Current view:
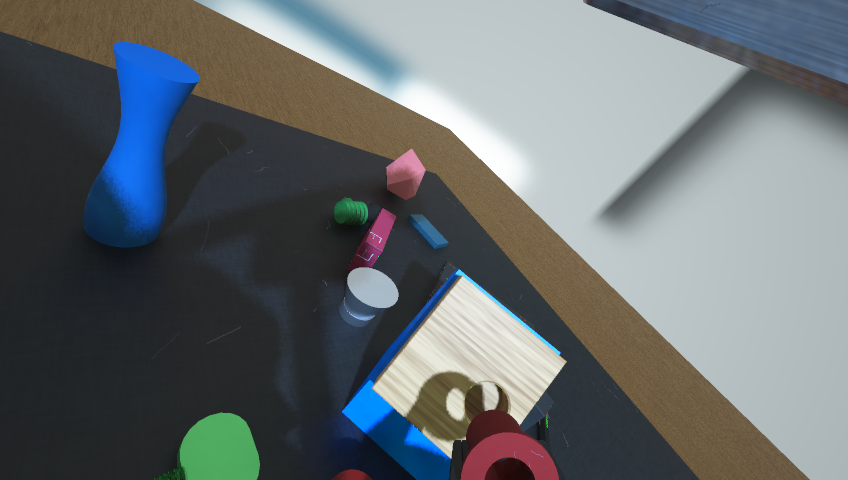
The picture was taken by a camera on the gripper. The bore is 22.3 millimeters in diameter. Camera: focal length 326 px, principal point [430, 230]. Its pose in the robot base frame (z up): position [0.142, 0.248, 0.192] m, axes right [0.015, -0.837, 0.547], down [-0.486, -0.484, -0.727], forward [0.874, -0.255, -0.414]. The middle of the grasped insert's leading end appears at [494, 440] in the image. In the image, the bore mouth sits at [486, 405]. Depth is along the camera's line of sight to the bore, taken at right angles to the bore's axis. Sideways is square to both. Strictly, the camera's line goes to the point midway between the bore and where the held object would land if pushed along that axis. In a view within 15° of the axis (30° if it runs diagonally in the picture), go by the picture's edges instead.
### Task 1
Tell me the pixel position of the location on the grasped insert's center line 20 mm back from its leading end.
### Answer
[505, 471]
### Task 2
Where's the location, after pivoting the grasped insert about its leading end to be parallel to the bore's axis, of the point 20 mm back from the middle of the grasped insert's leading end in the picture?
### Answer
[506, 471]
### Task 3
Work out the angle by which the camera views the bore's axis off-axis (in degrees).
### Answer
22.4°
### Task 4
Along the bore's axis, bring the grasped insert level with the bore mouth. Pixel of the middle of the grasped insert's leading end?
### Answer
[479, 399]
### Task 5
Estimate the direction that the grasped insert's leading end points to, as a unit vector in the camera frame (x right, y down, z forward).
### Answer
[0.02, 0.13, 0.99]
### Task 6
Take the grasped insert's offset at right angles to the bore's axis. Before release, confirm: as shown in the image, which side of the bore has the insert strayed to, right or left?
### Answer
Left
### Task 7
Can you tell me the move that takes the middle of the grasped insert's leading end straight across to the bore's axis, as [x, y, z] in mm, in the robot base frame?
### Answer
[-1.7, -4.1, -0.1]
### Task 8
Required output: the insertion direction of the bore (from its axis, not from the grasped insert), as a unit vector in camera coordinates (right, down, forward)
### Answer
[0.01, 0.13, 0.99]
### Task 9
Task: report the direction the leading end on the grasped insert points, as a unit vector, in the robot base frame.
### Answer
[0.80, -0.33, -0.49]
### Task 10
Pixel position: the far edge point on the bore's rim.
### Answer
[495, 428]
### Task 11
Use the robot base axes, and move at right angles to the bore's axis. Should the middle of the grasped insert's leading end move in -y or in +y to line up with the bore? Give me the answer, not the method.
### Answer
-y
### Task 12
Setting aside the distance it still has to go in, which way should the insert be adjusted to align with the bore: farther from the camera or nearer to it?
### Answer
Farther
